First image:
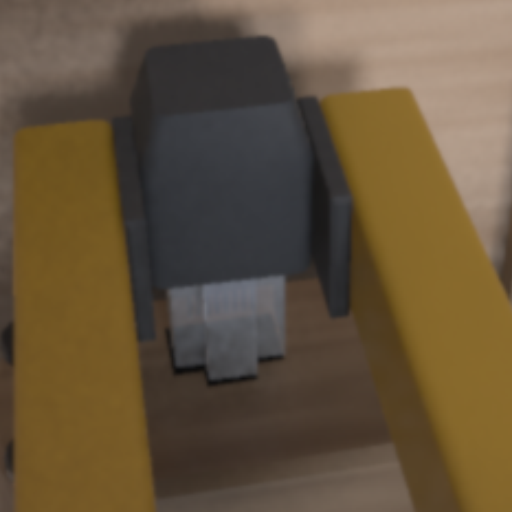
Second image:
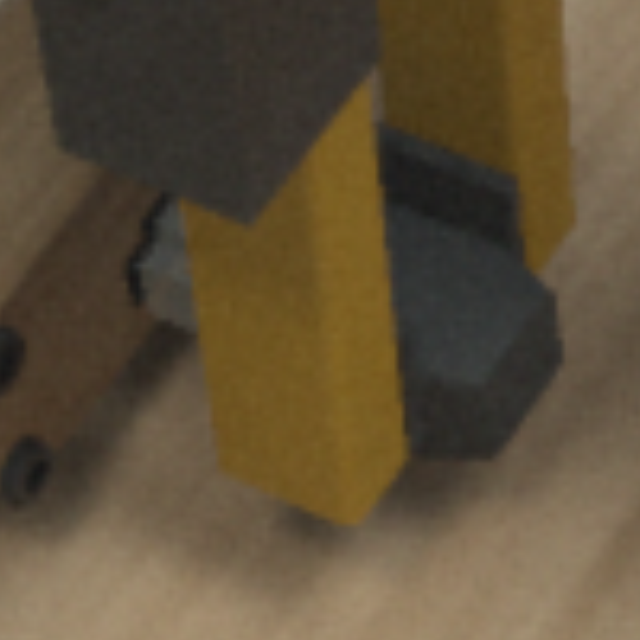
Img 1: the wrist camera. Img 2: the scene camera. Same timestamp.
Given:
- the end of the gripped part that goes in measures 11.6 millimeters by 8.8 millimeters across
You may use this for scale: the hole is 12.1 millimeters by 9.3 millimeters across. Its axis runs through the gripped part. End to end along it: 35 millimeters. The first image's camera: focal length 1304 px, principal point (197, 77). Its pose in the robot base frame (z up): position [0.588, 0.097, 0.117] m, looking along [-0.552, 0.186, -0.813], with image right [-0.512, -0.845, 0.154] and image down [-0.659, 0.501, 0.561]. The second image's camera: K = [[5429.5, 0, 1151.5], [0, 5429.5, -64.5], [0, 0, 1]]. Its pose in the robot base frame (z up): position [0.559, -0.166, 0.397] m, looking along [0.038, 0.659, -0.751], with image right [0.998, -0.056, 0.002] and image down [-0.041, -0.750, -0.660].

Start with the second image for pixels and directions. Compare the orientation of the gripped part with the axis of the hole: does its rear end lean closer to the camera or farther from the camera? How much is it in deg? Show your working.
Tip at (176, 243)
30 mm back along its center line: (470, 354)
If it were straight, that would be at (471, 360)
The difference has a component of 3.3 px closer to the camera
At about 4.25 px/mm, that's 3.3 / 4.25 = 0.8 mm
Its rear end leans asin(0.8 / 30) = 2° that way, so its tip points farther from the camera
Answer: Closer, 2°
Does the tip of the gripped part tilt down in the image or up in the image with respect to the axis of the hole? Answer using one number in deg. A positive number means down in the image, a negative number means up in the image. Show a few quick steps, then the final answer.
Tip at (176, 243)
30 mm back along its center line: (470, 354)
If it were straight, that would be at (471, 360)
The difference has a component of 5.1 px up in the image
At about 11.62 px/mm, that's 5.1 / 11.62 = 0.4 mm
Its rear end leans asin(0.4 / 30) = 1° that way, so its tip points down in the image
Answer: 1
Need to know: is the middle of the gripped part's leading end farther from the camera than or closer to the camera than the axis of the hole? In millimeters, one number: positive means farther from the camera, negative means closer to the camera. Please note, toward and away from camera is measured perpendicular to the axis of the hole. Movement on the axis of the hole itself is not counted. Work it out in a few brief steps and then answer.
The second image: tip at (176, 243), hole at (165, 240)
The first image: tip at (226, 338), hole at (223, 343)
Let g be the gap along the axis, d the offset away from the second image's camera, and s the offset downward in the second image
s ≈ -0.2 mm
In the second image it looks 1.0 mm out along the axis: 0.91 g + 0.42 d = 1.0
In the first image it looks 0.3 mm across the axis (right is positive): -0.63 d + 0.77 s = 0.3
Solving: g = 1.4 mm, d = -0.7 mm
Answer: -0.7
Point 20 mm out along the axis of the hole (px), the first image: (217, 202)
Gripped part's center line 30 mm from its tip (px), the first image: (218, 119)
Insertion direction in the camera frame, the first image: [0.04, 0.82, 0.57]
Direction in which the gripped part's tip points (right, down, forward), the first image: [0.04, 0.80, 0.60]
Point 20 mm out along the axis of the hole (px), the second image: (359, 318)
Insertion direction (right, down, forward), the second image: [-0.90, -0.32, 0.28]
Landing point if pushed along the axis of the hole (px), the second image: (163, 237)
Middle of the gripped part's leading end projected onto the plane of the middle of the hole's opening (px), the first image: (226, 347)
